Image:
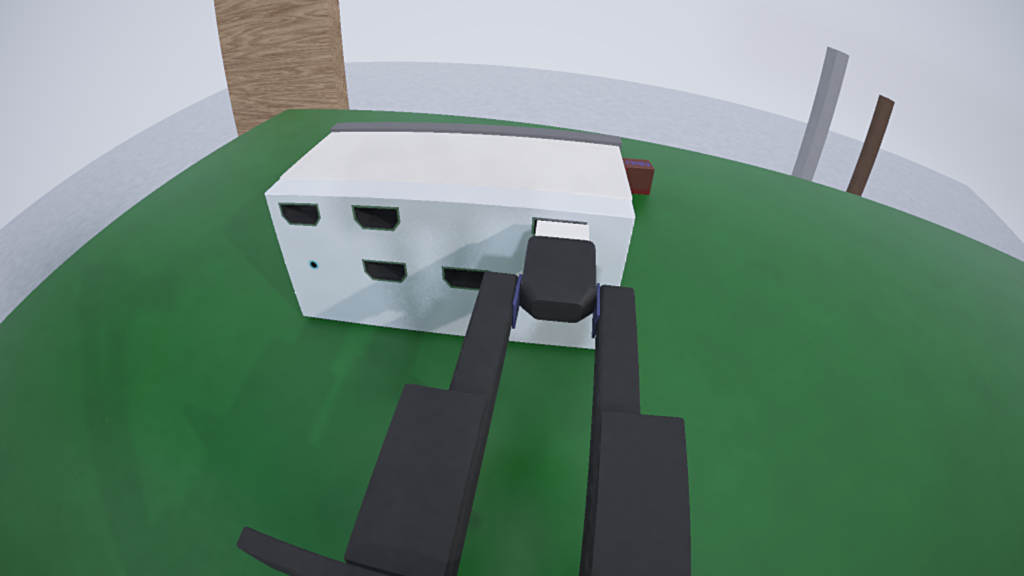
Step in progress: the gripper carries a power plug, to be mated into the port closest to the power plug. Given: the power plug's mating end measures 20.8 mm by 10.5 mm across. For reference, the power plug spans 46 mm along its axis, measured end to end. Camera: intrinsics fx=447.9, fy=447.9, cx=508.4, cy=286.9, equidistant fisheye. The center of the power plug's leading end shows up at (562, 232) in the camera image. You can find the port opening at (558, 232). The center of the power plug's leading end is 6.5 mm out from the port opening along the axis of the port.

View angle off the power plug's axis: 36°
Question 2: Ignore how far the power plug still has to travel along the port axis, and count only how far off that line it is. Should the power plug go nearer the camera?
No
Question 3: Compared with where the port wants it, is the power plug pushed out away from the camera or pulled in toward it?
Pulled in
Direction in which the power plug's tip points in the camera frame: [0.13, -0.67, 0.73]
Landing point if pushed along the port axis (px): (562, 224)
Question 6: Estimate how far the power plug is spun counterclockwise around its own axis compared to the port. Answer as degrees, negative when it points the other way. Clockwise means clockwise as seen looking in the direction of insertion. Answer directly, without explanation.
1
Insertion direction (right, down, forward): [0.11, -0.64, 0.76]
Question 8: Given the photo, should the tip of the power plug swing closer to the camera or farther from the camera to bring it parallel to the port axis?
Farther
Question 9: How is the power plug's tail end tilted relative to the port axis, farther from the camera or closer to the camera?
Farther
